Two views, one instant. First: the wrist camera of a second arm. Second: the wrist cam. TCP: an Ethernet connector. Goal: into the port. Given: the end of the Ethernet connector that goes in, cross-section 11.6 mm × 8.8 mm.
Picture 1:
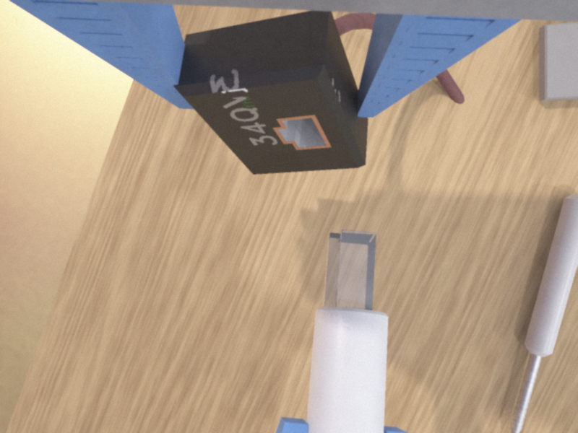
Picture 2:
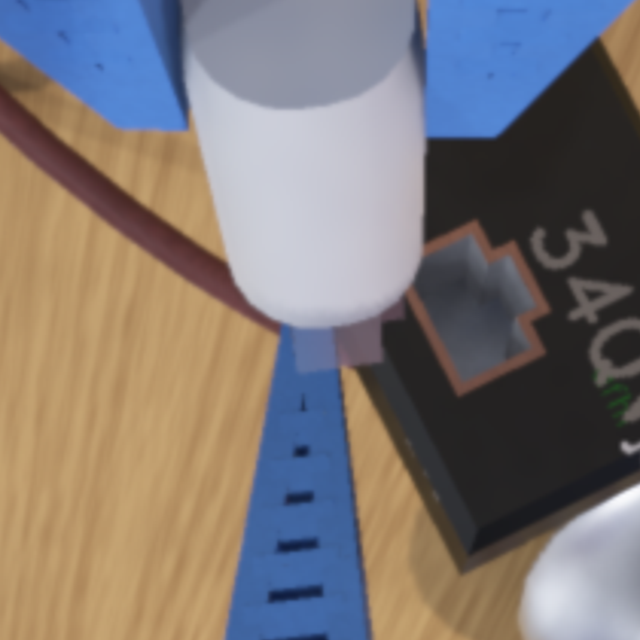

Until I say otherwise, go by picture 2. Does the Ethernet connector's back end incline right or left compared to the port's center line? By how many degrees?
Left, 1 degree
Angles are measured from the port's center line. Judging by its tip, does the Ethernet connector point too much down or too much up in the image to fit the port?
down
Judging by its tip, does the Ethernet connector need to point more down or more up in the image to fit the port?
up
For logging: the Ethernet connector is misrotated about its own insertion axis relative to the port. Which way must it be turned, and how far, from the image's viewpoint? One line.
counterclockwise 19 degrees
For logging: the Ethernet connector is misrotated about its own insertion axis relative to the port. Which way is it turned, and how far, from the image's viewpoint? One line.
clockwise 19 degrees
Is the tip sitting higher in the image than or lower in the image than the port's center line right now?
Lower
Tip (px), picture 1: [355, 237]
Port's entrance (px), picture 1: [305, 133]
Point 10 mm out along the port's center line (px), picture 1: [300, 171]
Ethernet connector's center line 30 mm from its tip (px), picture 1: [346, 392]
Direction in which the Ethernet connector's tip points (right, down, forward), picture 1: [0.10, -0.96, 0.27]
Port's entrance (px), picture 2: [467, 307]
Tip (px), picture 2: [330, 298]
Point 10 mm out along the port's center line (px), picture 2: [473, 277]
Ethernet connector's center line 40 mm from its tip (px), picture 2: [304, 60]
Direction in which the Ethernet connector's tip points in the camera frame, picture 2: [-0.01, 0.20, 0.98]
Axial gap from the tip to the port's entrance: 26 mm
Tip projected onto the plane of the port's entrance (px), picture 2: [334, 374]
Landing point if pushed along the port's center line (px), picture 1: [362, 127]
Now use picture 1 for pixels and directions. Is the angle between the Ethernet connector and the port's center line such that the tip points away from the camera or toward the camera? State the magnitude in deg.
Toward, 5 degrees
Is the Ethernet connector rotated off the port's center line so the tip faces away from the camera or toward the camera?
Toward
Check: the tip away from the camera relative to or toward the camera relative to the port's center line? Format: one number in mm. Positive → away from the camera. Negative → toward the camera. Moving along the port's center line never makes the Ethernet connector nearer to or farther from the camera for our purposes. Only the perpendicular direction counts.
-4
